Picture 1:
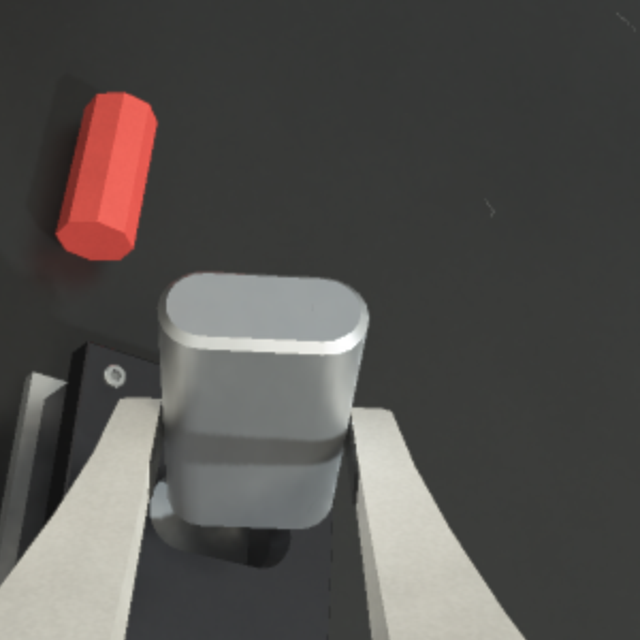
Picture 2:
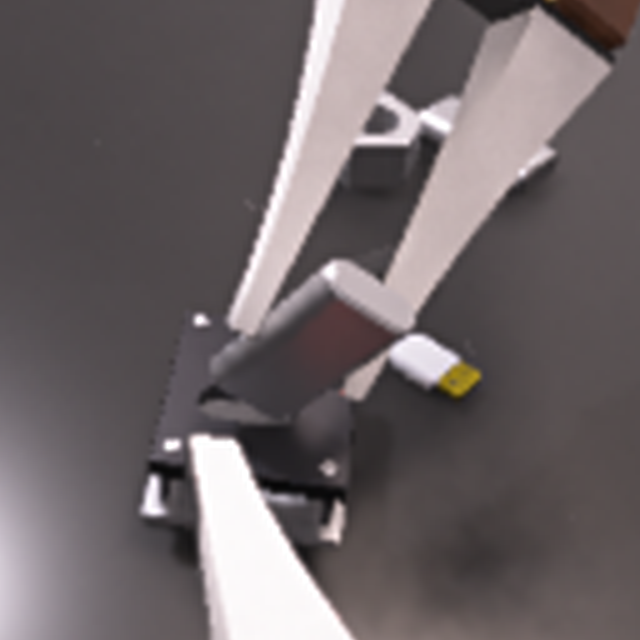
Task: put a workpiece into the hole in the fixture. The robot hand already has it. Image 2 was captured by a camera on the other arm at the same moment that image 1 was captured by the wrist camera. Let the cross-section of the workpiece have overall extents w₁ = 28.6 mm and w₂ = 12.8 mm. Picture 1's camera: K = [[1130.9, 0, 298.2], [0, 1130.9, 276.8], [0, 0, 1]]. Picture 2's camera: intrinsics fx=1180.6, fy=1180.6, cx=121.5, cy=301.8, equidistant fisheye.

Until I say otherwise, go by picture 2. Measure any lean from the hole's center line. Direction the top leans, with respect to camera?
Toward the camera.
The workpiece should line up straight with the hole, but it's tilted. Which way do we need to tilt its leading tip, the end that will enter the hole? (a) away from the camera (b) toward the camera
b
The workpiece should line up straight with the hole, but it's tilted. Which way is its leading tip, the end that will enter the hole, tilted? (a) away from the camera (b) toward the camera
a
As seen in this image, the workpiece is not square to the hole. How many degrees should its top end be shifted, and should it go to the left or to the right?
31 degrees, to the left
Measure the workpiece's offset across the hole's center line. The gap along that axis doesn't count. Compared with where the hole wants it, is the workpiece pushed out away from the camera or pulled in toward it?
Pulled in
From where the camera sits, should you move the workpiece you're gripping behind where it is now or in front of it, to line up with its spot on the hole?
Behind
